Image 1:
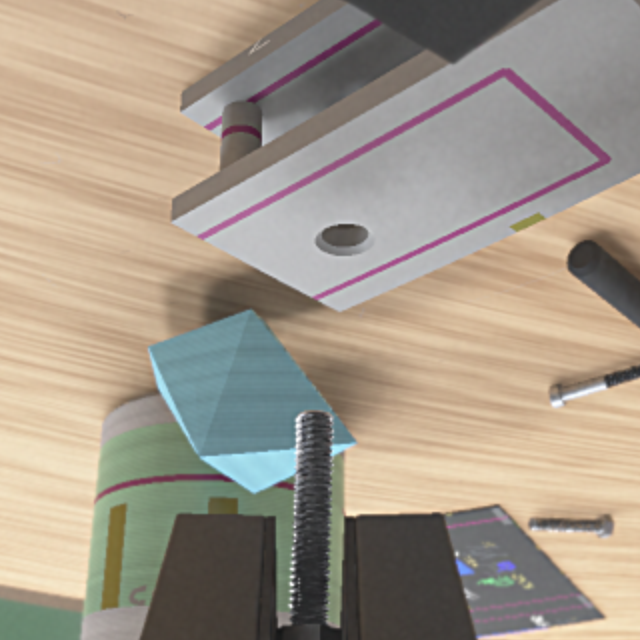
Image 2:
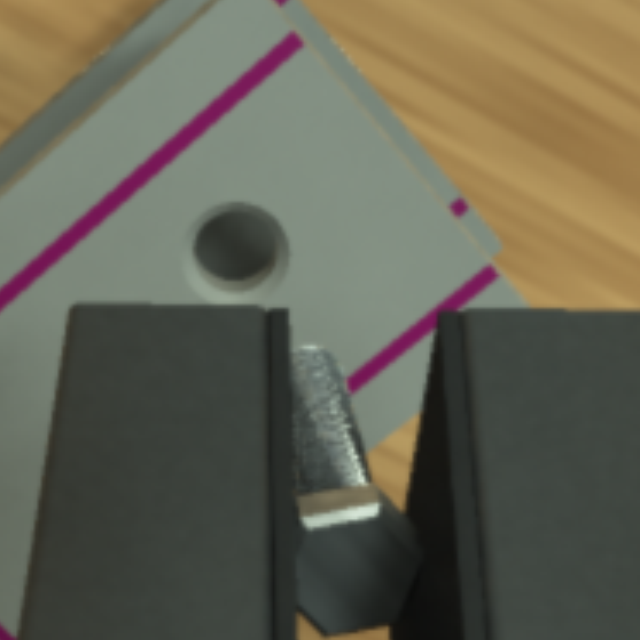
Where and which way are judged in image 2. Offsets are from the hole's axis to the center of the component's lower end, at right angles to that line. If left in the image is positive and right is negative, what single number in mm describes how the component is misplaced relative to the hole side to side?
-4 mm

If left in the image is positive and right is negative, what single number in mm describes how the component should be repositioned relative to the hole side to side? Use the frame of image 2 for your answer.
+4 mm

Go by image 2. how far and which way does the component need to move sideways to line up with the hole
4 mm left

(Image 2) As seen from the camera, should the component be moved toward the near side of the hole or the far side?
near
